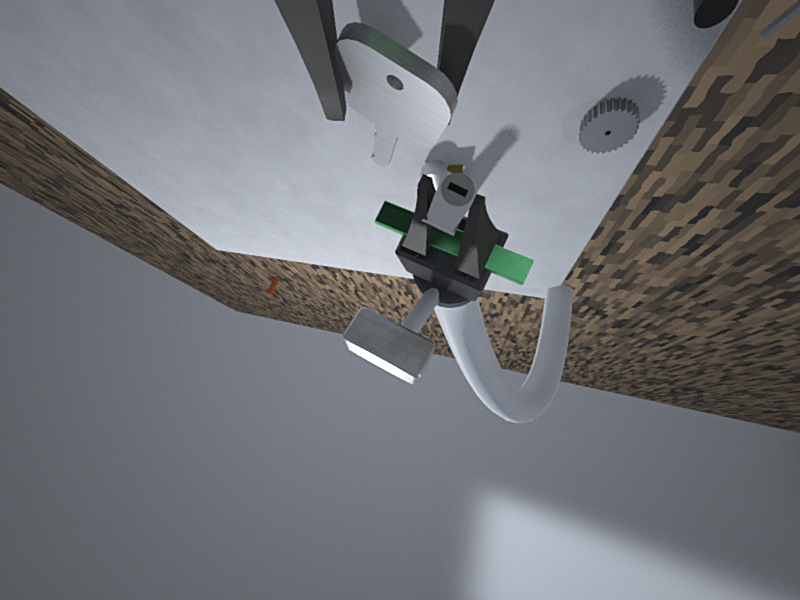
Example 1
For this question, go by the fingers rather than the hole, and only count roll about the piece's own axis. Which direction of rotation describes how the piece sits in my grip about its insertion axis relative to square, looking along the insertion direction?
Clockwise

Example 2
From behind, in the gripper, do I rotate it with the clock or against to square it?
against

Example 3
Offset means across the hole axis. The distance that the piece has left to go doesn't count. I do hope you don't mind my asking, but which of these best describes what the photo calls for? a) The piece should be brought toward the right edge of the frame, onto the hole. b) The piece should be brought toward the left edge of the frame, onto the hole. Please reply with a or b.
a

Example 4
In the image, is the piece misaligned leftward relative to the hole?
Yes

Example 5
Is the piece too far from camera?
Yes

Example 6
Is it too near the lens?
No

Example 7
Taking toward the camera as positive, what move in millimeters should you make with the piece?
3.2 mm

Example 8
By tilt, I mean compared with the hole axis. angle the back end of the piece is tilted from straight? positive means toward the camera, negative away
+7°

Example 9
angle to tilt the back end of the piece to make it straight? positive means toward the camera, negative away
-7°

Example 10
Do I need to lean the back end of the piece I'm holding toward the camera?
No.

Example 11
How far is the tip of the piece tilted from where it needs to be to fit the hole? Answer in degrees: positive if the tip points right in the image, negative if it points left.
-8°
